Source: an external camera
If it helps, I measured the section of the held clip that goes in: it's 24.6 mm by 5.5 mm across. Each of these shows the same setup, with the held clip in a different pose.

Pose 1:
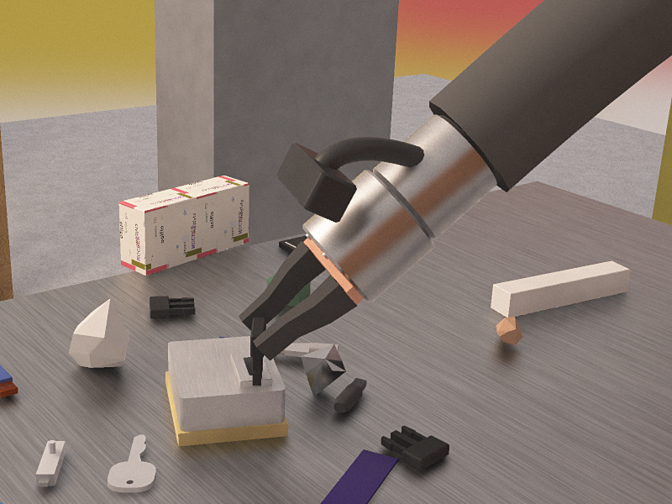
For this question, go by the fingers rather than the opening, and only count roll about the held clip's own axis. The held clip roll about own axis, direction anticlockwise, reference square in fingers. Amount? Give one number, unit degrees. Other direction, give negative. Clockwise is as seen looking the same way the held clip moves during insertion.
-17
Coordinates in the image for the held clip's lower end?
(257,377)
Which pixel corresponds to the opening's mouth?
(251,366)
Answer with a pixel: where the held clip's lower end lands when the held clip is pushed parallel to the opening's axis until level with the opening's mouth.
(257,377)

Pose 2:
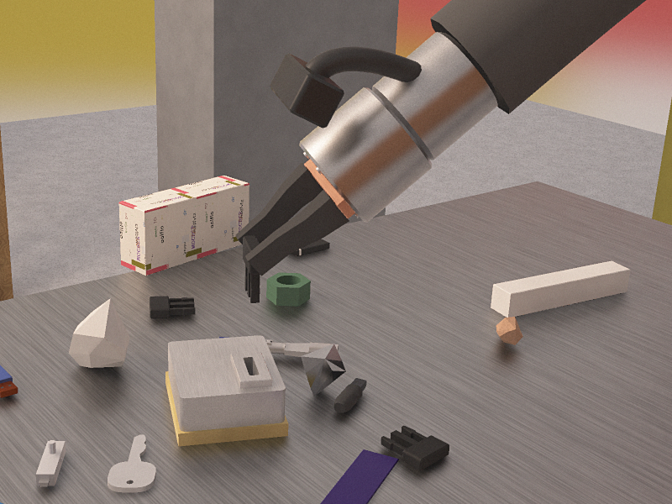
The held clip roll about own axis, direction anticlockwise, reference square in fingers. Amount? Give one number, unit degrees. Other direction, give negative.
0
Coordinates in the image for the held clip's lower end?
(252,296)
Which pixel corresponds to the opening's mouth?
(251,366)
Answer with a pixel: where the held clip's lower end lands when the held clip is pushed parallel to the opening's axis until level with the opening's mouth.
(251,366)

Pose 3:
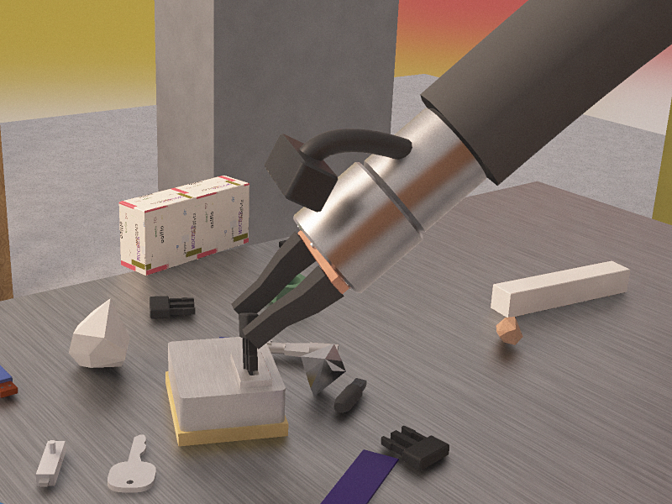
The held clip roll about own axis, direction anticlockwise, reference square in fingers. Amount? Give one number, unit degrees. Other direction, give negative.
0
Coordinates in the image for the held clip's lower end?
(250,369)
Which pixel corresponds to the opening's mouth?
(251,366)
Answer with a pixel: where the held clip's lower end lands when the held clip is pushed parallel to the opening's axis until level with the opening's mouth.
(250,376)

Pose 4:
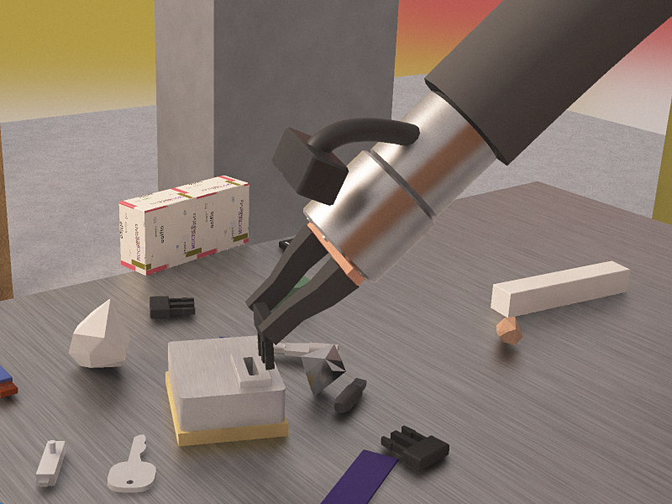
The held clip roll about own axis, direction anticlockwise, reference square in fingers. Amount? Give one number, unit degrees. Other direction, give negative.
0
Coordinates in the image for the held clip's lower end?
(266,361)
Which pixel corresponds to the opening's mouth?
(251,366)
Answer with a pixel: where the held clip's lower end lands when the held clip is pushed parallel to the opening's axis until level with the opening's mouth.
(266,372)

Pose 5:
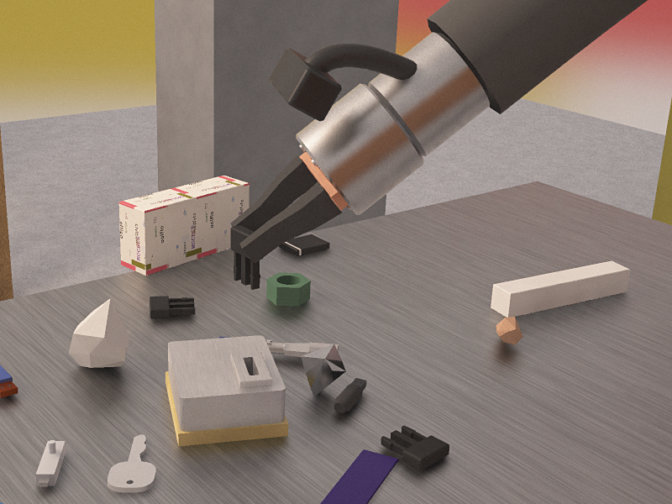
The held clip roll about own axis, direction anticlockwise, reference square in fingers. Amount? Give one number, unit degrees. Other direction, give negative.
24
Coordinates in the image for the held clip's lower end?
(246,284)
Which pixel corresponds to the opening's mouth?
(251,366)
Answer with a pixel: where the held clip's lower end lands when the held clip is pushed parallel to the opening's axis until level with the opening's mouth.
(245,354)

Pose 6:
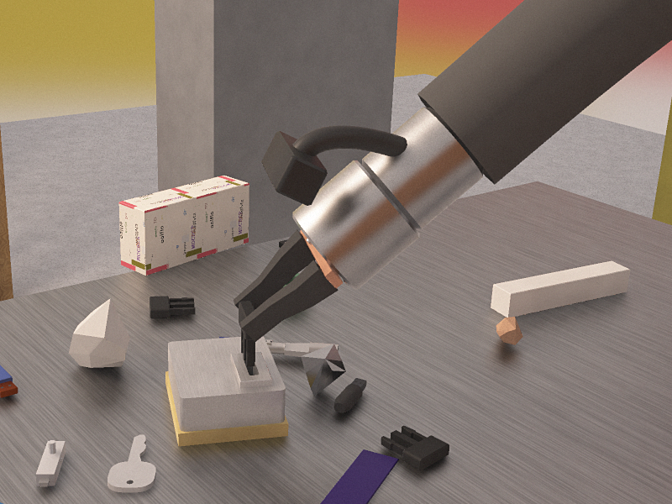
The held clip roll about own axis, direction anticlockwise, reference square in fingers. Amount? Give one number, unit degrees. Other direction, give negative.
3
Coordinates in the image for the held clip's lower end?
(247,358)
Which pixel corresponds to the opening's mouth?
(251,366)
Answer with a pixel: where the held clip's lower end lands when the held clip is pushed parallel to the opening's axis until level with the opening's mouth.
(247,359)

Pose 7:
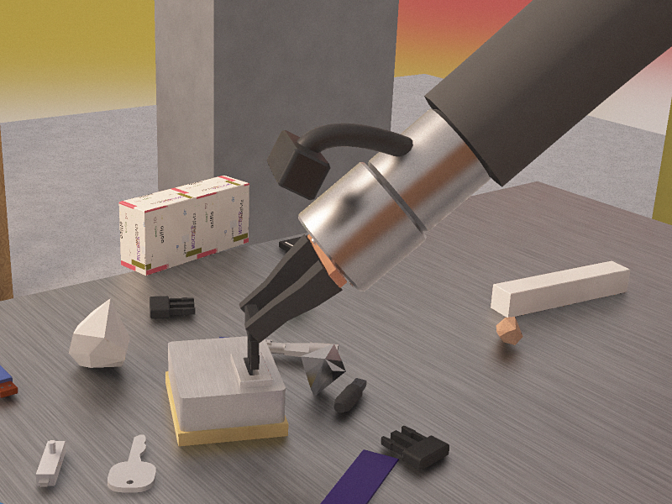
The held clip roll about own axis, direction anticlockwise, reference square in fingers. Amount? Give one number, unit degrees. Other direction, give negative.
0
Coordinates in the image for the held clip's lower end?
(253,363)
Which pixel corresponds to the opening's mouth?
(251,366)
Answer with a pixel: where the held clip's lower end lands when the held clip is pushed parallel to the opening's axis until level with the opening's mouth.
(253,364)

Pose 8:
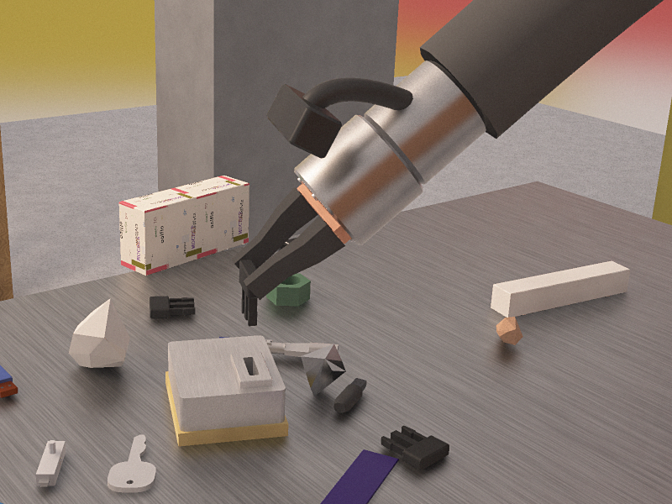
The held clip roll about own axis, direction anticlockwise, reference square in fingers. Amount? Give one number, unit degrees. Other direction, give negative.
0
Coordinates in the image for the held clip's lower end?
(249,318)
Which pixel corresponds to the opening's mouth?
(251,366)
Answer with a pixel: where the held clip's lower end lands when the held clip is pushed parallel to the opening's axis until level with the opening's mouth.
(248,360)
